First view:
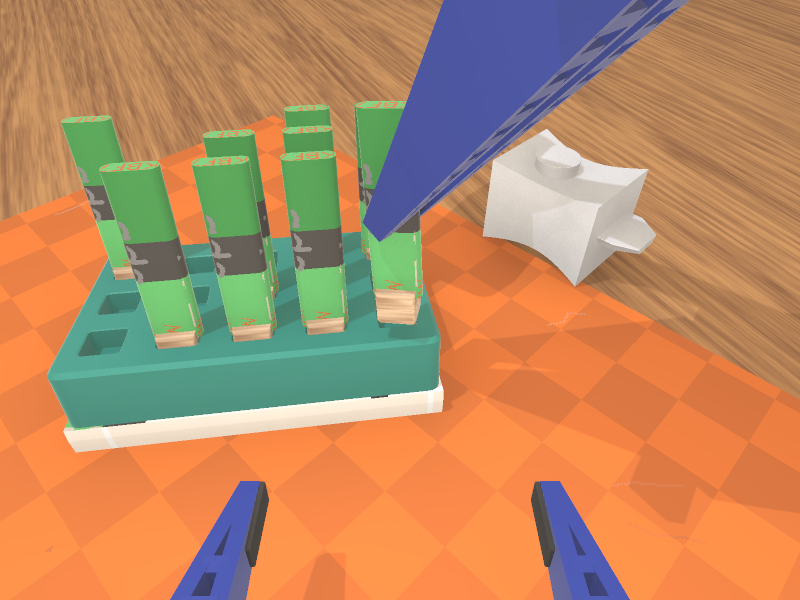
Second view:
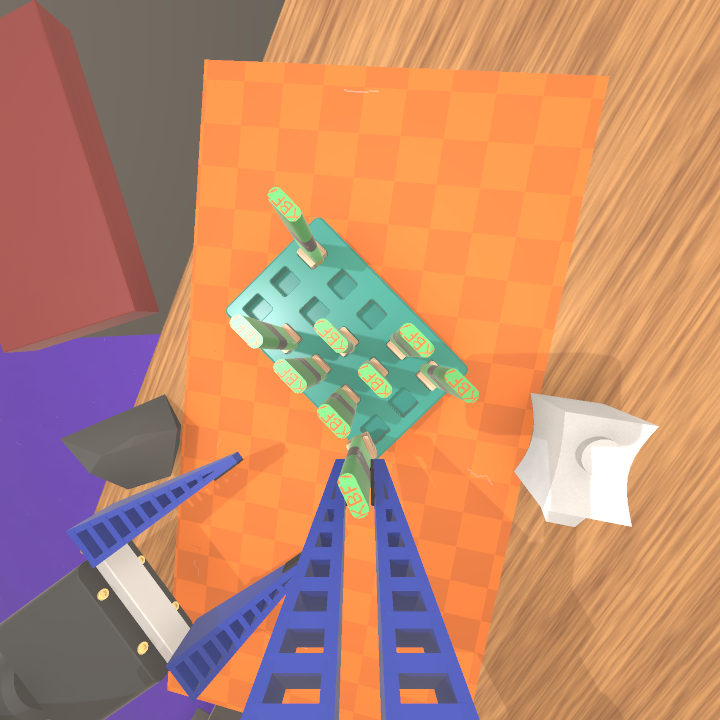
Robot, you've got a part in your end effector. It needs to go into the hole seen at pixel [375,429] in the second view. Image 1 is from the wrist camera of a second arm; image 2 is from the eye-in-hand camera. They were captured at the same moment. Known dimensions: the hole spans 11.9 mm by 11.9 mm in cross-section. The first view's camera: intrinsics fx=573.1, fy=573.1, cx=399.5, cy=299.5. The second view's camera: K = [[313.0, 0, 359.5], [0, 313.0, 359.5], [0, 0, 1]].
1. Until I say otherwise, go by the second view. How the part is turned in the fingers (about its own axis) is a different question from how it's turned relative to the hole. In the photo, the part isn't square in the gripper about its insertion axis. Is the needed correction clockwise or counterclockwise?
Clockwise

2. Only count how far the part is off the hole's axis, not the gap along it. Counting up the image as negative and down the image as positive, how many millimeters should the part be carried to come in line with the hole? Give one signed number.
-6.5 mm

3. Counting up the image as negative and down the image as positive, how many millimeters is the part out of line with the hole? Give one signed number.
+6.5 mm

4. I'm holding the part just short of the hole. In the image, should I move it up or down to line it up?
up

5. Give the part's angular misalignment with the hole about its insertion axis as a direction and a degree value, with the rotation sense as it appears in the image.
clockwise 19 deg

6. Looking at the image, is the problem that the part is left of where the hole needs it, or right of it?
It's left of it.

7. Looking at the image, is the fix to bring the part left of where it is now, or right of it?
The fix is to bring it right.

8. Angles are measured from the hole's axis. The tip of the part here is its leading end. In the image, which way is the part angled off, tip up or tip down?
Tip down
